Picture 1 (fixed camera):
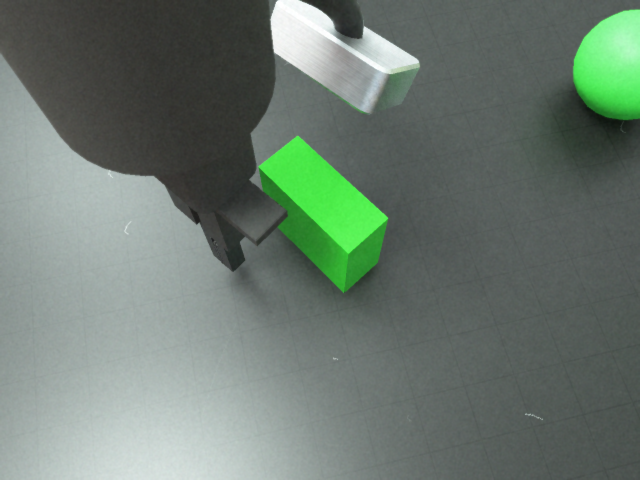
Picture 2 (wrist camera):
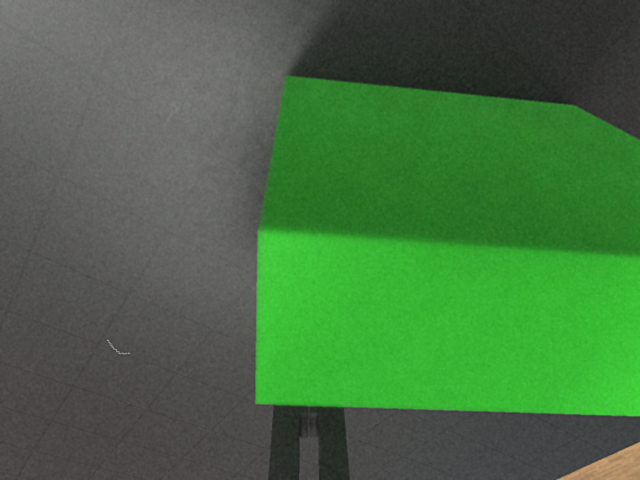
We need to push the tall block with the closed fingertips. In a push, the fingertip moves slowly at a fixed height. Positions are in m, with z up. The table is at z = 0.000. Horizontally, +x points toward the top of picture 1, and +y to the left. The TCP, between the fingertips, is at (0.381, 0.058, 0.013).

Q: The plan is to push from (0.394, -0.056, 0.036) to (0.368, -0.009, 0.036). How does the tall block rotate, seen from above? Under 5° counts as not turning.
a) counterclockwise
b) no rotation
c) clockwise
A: c
